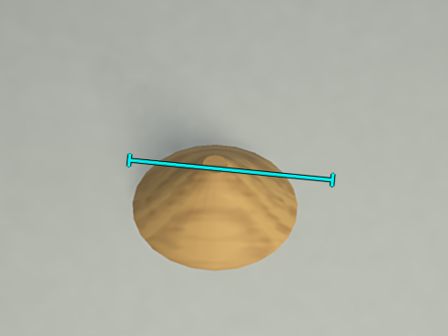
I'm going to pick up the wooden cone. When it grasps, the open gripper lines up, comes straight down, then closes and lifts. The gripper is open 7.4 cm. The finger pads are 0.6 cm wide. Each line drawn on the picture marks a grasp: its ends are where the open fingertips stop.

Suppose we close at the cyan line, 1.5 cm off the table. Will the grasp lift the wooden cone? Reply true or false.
false
